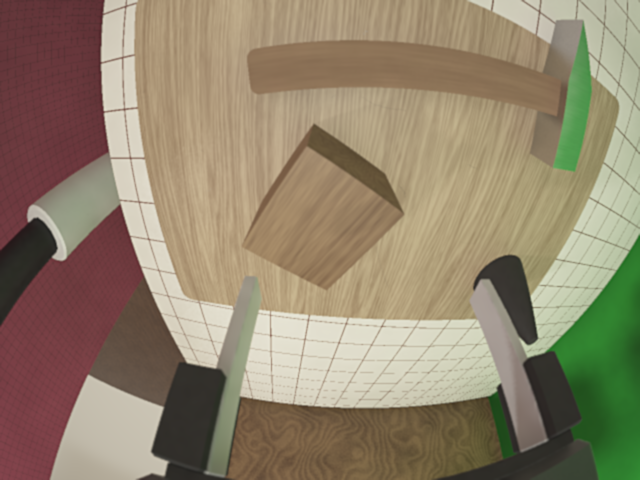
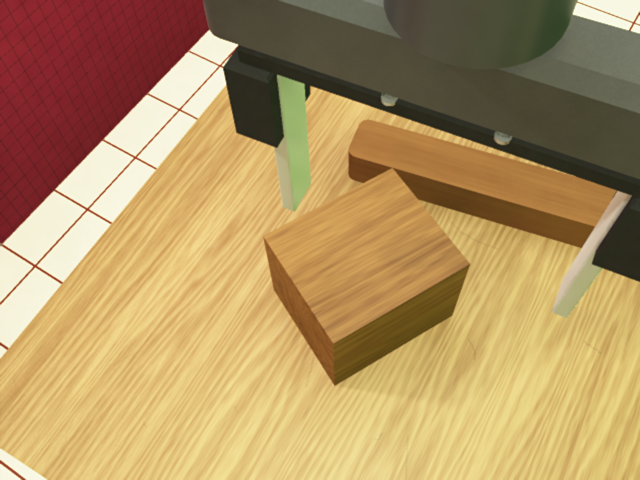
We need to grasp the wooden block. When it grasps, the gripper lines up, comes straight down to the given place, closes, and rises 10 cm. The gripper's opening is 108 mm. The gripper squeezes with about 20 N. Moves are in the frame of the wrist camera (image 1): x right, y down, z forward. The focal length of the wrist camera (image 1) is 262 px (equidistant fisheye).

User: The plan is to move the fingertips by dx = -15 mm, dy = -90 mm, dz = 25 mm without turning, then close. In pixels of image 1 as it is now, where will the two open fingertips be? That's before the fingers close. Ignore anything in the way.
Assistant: (247, 128) and (425, 135)

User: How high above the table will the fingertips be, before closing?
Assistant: 24 mm

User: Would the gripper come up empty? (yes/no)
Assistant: yes

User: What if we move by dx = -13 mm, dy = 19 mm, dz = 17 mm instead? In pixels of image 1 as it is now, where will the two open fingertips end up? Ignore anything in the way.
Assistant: (244, 314) and (436, 318)

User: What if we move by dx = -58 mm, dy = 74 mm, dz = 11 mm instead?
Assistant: (183, 392) and (356, 412)

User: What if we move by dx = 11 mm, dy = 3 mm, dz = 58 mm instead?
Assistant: (295, 277) and (444, 279)

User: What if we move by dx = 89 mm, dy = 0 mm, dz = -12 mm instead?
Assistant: (452, 289) and (582, 280)

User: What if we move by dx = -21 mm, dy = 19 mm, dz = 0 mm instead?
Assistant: (221, 323) and (436, 329)

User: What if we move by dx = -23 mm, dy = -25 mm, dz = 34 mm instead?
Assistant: (235, 236) and (413, 241)

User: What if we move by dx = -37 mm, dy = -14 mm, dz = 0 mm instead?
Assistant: (189, 256) and (411, 264)

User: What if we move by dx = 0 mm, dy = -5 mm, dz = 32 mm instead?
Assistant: (271, 269) and (447, 273)
